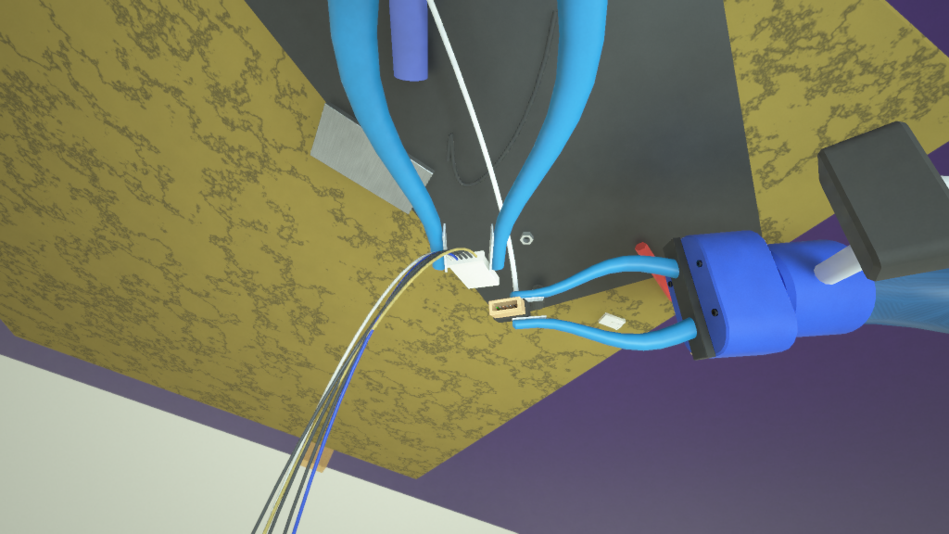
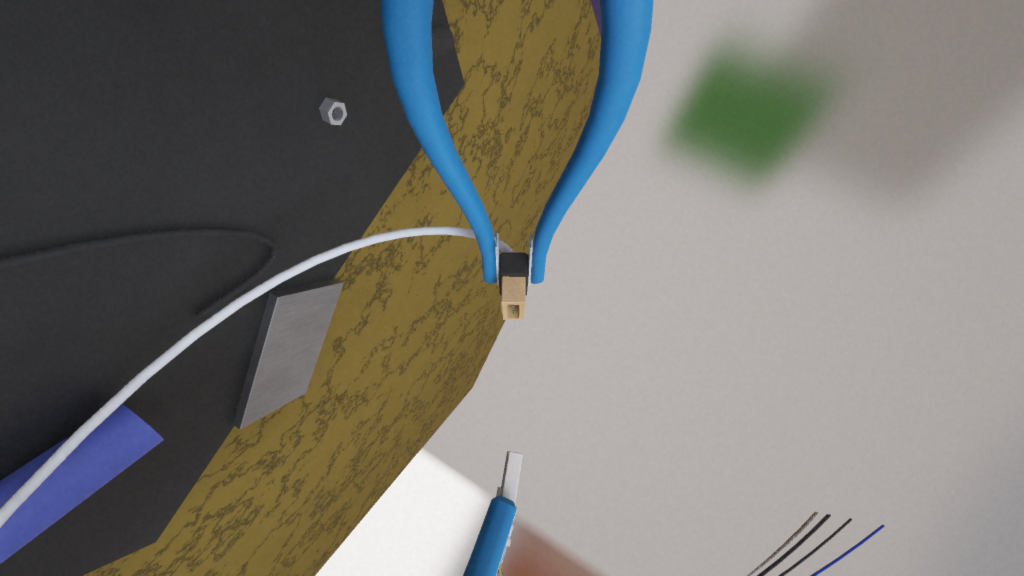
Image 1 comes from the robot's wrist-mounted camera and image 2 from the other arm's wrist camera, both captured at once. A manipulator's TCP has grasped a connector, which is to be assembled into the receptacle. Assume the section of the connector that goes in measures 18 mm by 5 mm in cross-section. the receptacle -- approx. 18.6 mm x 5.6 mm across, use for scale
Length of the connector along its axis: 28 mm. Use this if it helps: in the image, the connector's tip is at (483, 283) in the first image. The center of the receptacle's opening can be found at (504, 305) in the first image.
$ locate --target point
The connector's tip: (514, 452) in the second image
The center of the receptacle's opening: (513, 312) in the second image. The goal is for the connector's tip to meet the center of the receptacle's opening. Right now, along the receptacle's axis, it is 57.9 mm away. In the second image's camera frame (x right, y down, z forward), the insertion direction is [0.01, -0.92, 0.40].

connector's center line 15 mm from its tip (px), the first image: (473, 270)
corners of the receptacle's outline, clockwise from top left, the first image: (491, 303), (516, 299), (517, 307), (492, 311)
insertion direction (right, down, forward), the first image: [0.36, 0.32, 0.88]
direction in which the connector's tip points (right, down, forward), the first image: [0.36, 0.47, 0.81]
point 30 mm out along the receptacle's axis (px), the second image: (512, 379)
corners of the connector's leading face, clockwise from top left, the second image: (507, 450), (509, 450), (523, 453), (519, 453)
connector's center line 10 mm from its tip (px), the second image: (509, 481)
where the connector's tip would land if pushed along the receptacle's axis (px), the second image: (515, 308)
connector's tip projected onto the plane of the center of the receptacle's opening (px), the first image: (511, 306)
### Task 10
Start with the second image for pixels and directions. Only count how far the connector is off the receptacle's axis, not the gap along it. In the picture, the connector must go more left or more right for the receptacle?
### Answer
More left
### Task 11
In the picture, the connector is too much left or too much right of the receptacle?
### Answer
Too much right
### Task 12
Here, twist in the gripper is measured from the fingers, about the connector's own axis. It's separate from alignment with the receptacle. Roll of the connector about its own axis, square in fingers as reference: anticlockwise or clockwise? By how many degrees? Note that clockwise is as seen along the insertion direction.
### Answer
4 degrees clockwise
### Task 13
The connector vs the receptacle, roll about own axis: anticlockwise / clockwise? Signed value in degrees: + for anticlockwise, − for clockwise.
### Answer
-3
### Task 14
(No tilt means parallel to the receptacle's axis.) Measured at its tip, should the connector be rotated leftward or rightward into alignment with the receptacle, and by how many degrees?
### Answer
Leftward, 10°
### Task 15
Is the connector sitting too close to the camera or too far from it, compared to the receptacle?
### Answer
Too close
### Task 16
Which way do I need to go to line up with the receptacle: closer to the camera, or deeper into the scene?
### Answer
Deeper into the scene.
